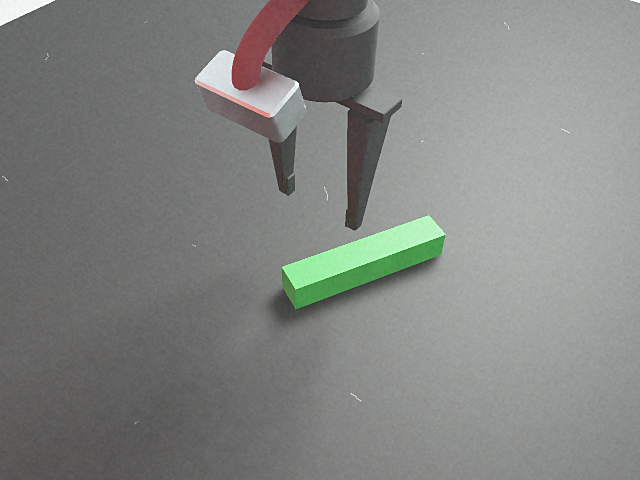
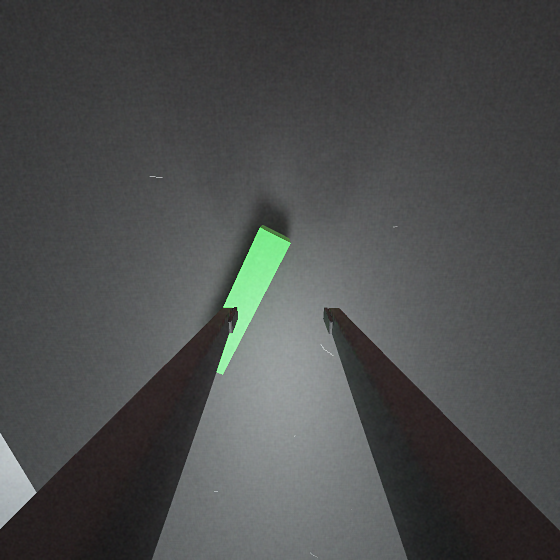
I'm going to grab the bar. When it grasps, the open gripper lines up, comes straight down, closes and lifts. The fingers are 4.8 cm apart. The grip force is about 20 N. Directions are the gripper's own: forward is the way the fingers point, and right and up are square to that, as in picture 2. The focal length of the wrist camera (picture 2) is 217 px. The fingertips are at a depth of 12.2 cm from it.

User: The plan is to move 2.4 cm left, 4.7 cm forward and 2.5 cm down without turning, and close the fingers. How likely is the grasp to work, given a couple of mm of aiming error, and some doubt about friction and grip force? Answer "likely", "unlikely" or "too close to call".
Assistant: too close to call

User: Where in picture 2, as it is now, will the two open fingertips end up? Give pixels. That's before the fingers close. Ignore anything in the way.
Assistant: [221, 313] and [280, 313]

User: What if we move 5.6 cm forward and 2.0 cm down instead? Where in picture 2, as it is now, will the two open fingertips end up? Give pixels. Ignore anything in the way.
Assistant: [251, 302] and [309, 302]

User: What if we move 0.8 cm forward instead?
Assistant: [240, 306] and [320, 306]

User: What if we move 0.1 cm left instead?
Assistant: [235, 312] and [321, 313]
